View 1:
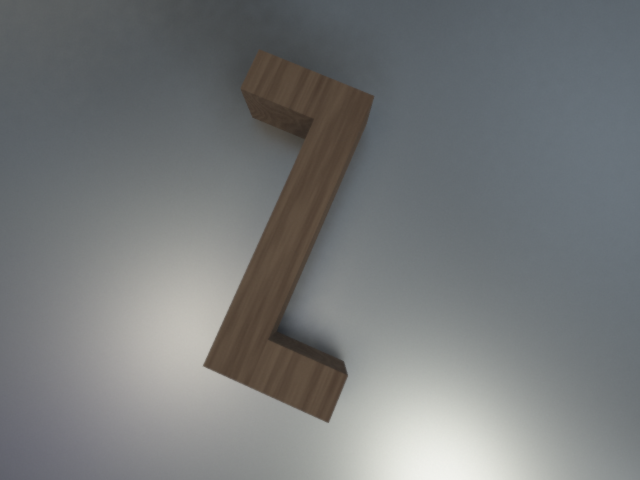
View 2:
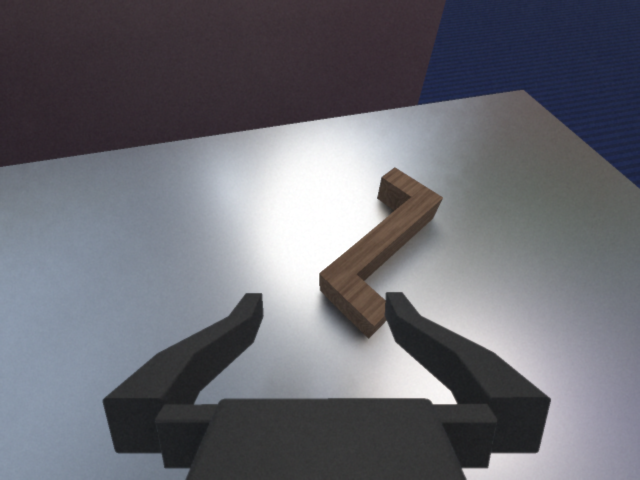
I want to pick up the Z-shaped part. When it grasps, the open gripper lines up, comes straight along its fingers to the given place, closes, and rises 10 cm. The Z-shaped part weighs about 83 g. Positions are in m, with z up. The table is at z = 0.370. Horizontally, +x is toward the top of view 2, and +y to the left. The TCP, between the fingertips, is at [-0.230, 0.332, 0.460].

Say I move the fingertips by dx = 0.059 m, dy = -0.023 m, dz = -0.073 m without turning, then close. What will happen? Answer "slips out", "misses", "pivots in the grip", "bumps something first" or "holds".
holds

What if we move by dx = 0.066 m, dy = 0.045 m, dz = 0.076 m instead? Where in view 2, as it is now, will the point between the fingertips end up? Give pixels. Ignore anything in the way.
[221, 97]

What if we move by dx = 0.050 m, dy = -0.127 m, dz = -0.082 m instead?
[474, 286]

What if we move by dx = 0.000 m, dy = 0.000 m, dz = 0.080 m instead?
[323, 202]

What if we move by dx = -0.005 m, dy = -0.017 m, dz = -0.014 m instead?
[354, 323]
